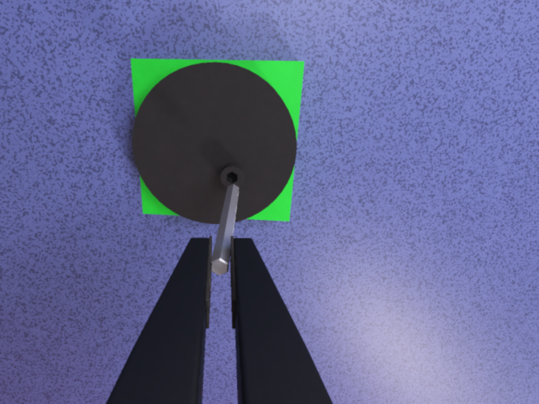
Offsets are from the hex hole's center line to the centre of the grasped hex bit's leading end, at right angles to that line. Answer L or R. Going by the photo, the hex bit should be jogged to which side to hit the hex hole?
L

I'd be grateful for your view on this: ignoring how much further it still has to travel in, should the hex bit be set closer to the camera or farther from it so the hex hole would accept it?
closer

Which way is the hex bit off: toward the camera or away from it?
Away from the camera, 2.6 mm.

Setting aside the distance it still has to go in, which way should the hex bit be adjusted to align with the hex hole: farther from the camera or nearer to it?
Nearer
